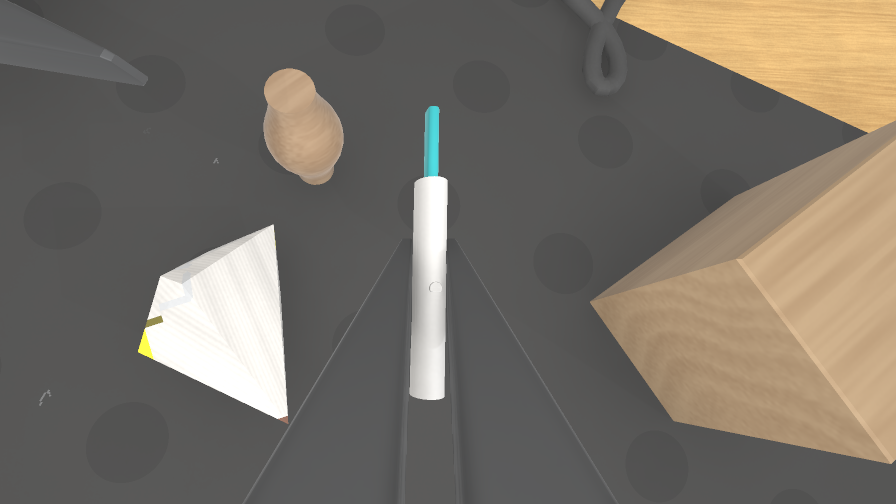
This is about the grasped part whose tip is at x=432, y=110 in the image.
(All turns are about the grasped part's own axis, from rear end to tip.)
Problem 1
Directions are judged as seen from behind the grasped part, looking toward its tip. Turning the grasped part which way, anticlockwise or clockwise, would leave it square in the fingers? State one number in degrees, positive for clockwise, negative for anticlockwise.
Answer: -14

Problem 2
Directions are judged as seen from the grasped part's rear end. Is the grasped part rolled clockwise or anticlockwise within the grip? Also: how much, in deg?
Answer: clockwise, 14 deg

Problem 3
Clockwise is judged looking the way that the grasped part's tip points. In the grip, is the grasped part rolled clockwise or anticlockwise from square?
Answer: clockwise

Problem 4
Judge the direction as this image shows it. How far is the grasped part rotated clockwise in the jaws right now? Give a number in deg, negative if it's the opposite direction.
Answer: 14
